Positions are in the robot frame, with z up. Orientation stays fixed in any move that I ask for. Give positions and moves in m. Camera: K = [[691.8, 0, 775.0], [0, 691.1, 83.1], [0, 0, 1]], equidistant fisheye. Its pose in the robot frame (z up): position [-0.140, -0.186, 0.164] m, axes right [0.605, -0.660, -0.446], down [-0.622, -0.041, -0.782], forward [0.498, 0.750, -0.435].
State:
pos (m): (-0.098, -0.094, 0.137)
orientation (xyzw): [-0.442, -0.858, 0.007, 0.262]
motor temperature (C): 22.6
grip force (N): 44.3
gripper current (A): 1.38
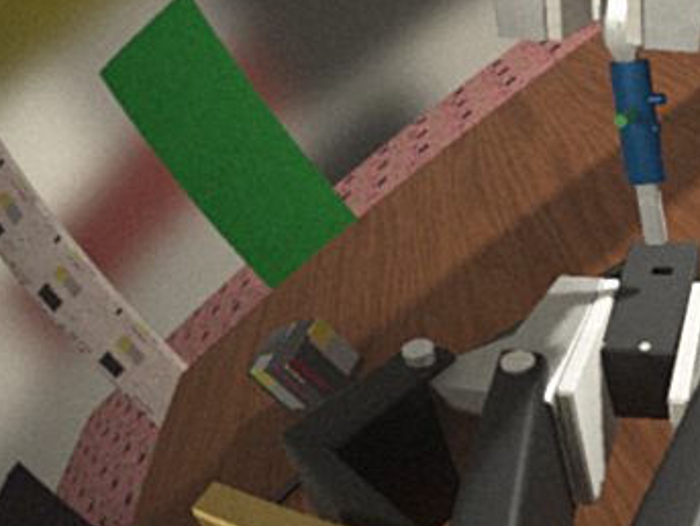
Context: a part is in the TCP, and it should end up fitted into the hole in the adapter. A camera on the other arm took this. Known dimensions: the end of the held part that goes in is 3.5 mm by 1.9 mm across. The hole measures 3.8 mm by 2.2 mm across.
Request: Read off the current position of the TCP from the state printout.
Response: (-0.098, -0.094, 0.137)
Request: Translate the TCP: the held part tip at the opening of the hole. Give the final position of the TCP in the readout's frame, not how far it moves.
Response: (-0.100, -0.091, 0.131)
